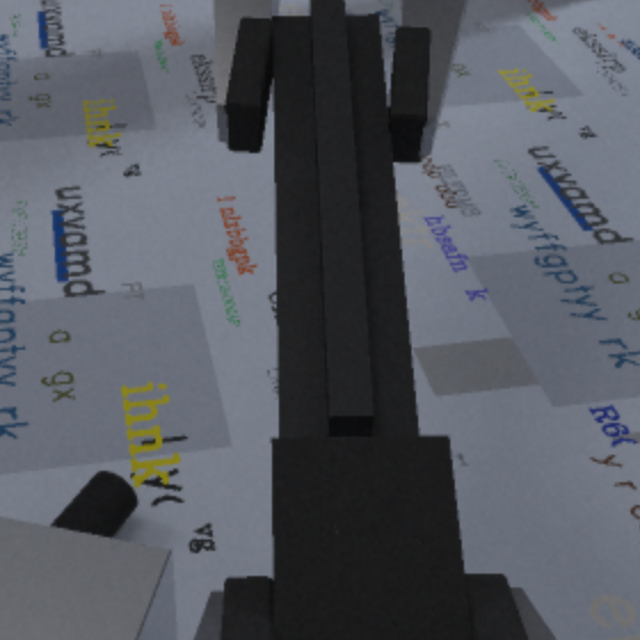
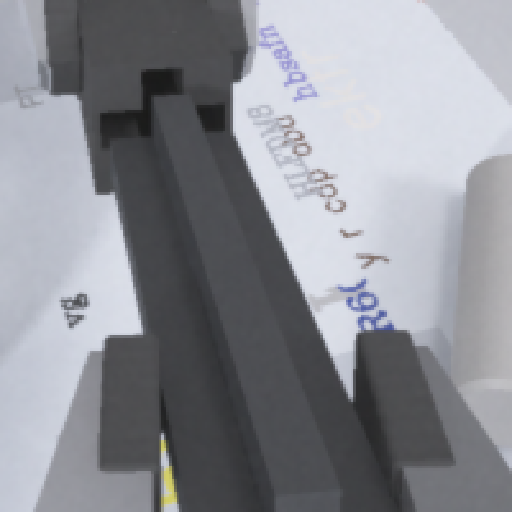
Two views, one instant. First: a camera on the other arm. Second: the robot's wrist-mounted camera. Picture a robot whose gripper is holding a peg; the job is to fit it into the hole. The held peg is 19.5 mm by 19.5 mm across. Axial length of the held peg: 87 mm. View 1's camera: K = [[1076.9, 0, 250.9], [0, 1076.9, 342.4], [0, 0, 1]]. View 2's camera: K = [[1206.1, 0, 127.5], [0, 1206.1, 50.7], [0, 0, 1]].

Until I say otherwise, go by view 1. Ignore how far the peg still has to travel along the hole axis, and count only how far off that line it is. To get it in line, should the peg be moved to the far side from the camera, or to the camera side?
To the camera side, 2 mm.
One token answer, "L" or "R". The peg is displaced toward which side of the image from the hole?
L
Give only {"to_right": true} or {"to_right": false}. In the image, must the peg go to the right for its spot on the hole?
{"to_right": true}
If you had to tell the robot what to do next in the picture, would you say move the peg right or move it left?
I'd say move it right.
